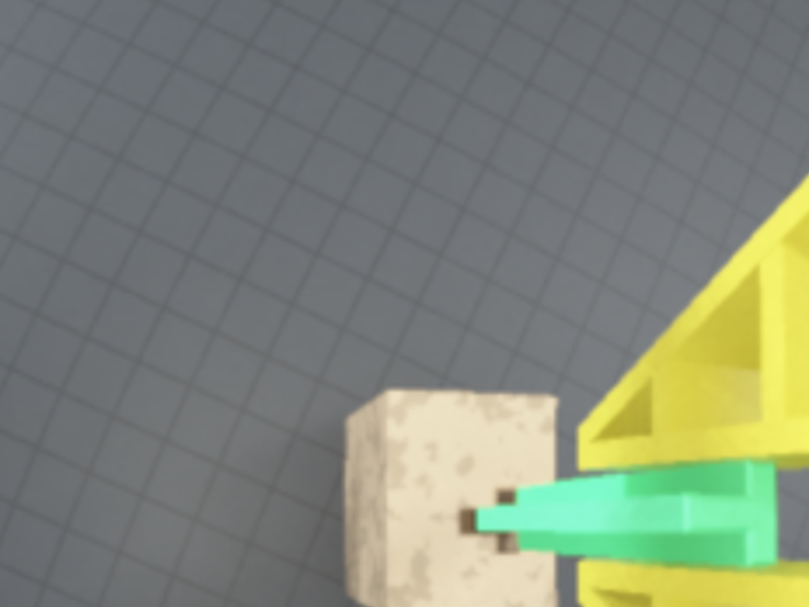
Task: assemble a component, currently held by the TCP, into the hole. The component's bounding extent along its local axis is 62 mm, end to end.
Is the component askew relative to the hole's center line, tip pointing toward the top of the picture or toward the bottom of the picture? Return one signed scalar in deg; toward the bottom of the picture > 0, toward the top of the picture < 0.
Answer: 0
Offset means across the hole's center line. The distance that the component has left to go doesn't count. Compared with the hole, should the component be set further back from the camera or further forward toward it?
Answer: Further back
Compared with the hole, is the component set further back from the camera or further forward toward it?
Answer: Further forward
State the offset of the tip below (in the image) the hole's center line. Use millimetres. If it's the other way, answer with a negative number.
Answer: -0.5
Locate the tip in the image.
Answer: (507, 518)
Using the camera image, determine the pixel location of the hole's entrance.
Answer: (490, 522)
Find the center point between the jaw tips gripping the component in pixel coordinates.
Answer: (646, 514)
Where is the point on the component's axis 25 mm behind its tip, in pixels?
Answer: (571, 517)
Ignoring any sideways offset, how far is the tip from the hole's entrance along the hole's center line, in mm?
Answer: 12.0 mm
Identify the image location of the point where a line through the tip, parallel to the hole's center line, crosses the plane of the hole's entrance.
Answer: (483, 518)
